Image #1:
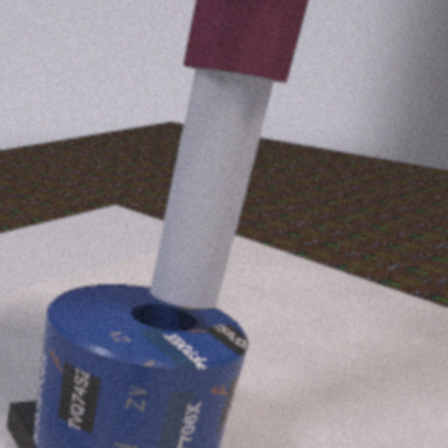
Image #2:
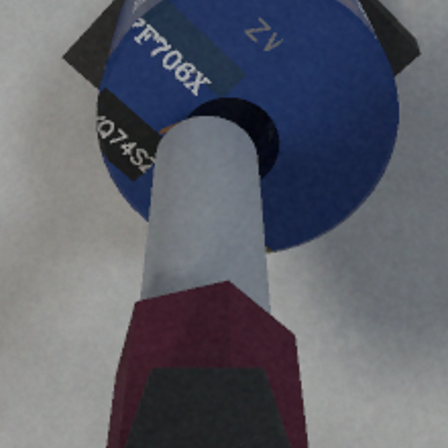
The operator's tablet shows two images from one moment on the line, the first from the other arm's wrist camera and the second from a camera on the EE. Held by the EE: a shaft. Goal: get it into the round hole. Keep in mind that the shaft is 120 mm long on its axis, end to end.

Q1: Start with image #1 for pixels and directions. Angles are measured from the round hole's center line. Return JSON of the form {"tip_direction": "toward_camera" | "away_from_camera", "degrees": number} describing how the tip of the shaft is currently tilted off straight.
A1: {"tip_direction": "toward_camera", "degrees": 2.7}
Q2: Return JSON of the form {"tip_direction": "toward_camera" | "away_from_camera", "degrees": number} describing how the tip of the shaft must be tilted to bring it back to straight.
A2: {"tip_direction": "away_from_camera", "degrees": 2.7}
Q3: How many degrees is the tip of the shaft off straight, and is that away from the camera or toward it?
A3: 2.7°, toward the camera
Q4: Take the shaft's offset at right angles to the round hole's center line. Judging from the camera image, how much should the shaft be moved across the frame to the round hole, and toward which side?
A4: 5.7 mm toward the left
